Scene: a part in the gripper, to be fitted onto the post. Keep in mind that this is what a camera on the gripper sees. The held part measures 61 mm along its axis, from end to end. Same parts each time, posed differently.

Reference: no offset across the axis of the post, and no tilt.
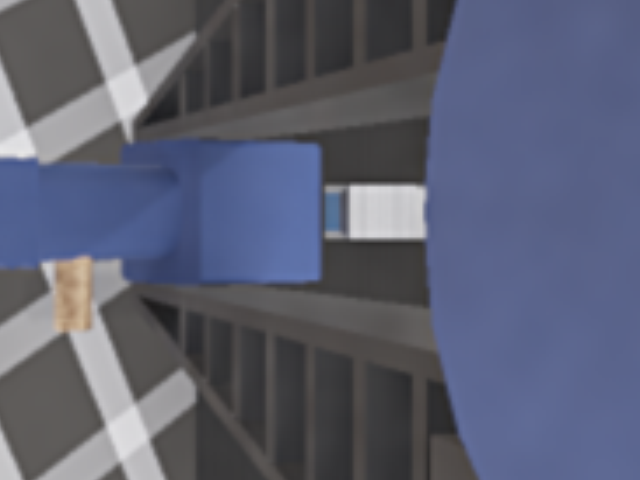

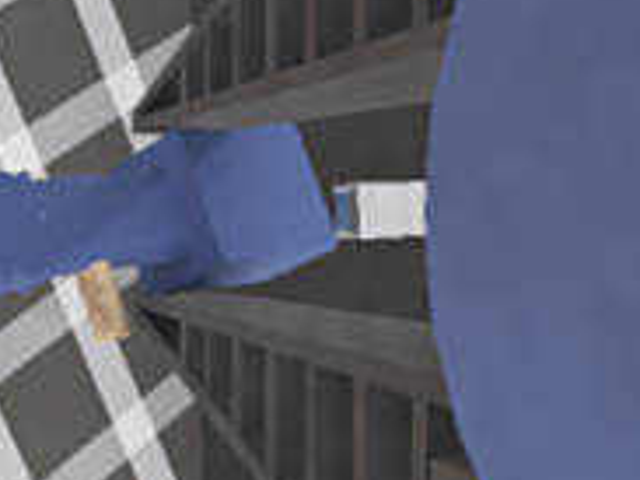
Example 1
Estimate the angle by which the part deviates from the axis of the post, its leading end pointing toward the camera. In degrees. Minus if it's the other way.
-1

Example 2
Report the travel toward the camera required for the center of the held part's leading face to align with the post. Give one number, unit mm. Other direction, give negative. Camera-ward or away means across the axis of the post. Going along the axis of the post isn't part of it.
1.9

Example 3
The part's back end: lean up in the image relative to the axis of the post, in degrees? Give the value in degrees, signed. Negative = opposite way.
-3

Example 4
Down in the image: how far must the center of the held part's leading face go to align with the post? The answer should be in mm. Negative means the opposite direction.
1.7

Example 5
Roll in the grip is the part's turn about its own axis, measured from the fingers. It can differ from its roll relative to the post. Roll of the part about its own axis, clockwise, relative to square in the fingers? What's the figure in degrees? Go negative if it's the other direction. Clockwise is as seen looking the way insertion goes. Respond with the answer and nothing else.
-21
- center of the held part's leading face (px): (277, 202)

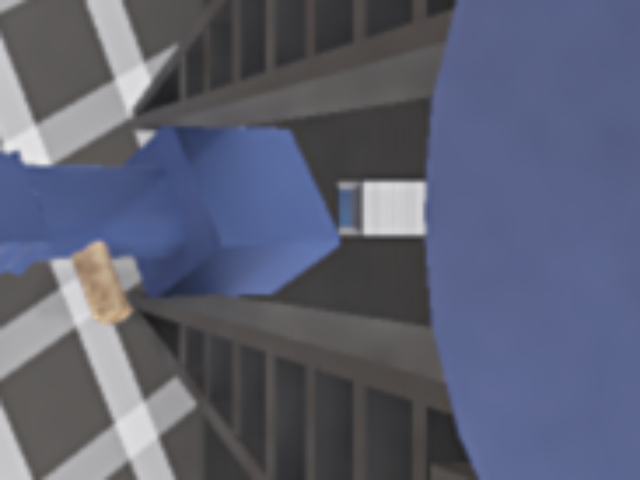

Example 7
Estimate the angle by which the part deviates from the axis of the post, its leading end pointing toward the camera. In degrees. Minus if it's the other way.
0

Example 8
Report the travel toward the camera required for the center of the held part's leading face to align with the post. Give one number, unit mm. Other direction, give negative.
1.2

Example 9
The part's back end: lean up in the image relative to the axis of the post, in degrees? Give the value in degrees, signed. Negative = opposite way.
0

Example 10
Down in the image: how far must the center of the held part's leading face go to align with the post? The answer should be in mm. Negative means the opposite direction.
-0.5

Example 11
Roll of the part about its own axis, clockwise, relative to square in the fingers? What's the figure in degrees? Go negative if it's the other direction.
-31
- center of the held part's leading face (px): (278, 212)

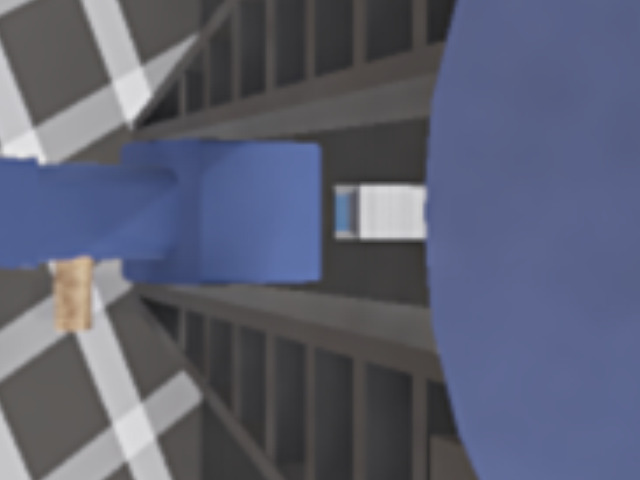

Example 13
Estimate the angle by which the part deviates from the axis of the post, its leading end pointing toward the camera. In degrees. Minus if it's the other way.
0

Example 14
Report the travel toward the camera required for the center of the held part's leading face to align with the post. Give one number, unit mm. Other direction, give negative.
-0.1

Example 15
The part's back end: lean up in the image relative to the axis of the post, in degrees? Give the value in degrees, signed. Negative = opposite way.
0

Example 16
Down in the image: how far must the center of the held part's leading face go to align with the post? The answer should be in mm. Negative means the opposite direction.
0.0

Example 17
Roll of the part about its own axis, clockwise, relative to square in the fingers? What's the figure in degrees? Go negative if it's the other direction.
0
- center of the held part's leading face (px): (278, 212)

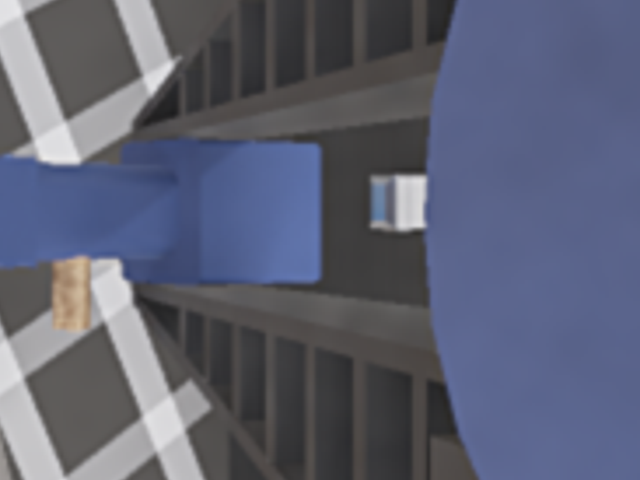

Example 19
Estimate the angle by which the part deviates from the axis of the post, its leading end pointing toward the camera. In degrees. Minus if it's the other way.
0

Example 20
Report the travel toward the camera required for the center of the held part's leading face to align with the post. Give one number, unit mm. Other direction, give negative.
1.6

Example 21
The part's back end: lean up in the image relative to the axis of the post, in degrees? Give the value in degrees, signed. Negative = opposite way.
0

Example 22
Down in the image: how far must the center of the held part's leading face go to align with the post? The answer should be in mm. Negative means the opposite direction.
-1.5

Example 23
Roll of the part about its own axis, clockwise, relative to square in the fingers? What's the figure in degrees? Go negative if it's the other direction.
0
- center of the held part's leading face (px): (279, 212)

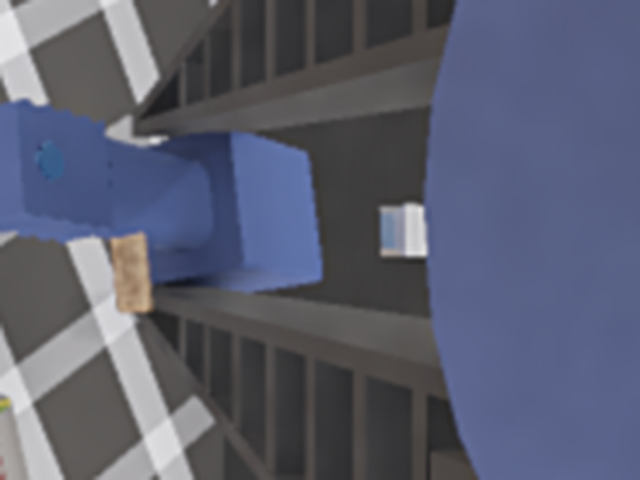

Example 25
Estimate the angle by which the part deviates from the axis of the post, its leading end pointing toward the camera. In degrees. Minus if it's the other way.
-13

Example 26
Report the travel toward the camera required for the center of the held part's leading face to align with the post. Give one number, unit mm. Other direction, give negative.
1.5

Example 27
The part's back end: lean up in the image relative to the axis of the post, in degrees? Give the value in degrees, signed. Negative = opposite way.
6

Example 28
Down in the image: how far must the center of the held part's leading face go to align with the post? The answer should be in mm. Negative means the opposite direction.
1.2

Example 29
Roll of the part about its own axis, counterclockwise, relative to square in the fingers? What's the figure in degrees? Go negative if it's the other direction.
11
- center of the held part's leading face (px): (266, 224)

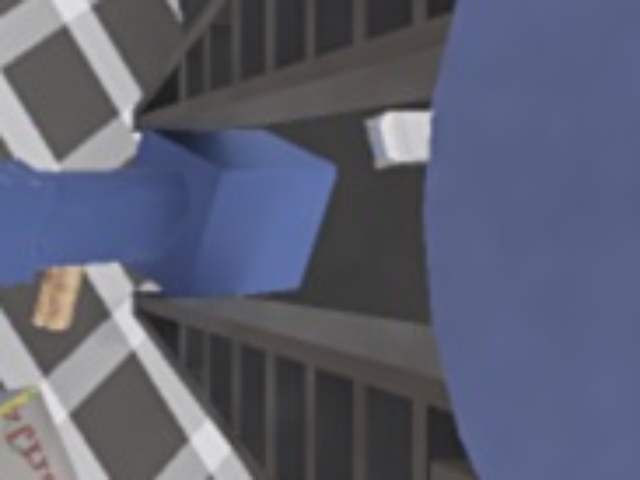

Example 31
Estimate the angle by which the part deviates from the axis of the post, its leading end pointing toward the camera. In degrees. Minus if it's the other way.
0

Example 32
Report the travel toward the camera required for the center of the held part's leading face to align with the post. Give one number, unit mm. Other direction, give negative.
-2.3

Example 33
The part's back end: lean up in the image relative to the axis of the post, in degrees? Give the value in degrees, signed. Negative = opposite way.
2

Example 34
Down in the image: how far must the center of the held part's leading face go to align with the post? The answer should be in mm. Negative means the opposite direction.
-8.6

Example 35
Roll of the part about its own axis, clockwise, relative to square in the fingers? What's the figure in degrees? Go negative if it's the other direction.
24
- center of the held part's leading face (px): (277, 208)

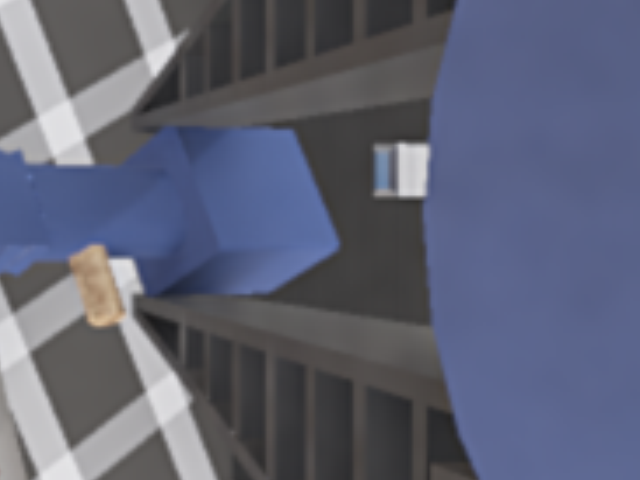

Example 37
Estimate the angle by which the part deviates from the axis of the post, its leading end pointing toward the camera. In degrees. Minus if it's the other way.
0

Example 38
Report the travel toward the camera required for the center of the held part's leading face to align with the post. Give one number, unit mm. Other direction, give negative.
0.3

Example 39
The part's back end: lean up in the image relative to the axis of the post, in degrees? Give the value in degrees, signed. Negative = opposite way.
0

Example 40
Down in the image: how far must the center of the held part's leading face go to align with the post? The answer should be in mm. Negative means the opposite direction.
-6.1

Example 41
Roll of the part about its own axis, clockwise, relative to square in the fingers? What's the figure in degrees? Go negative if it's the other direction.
-28
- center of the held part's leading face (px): (278, 212)
